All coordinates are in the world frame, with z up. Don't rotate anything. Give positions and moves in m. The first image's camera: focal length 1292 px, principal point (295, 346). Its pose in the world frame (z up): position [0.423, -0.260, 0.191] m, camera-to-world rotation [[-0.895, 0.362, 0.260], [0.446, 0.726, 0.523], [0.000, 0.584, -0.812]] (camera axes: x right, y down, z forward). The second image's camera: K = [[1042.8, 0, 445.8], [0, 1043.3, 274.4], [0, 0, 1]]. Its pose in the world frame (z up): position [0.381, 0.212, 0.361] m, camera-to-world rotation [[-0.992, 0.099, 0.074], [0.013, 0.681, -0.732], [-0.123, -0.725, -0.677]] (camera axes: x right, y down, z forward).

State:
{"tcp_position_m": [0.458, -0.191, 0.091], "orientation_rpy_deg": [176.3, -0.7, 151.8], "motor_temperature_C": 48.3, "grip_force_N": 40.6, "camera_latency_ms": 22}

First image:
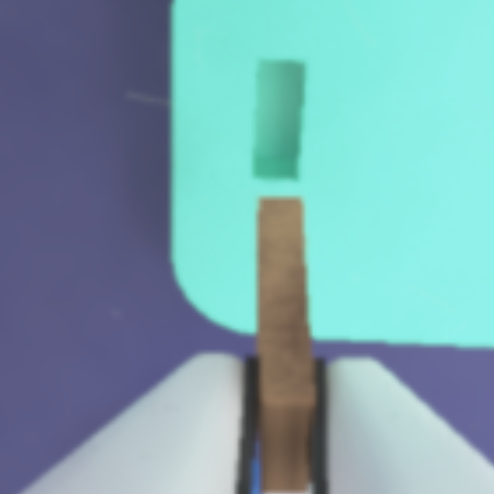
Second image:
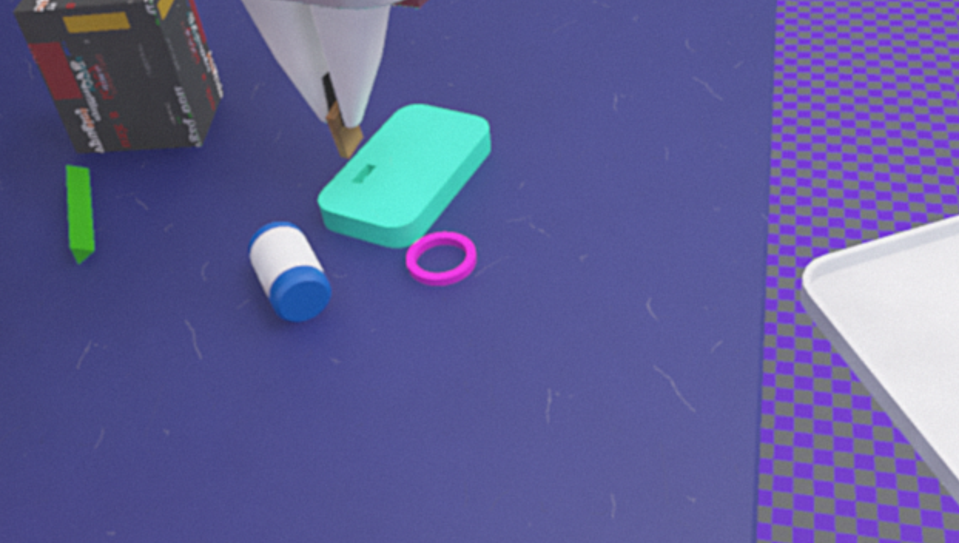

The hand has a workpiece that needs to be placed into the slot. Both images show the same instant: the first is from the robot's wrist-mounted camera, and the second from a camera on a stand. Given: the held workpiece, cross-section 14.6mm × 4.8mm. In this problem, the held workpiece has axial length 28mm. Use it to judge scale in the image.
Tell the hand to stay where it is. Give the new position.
[0.458, -0.191, 0.091]
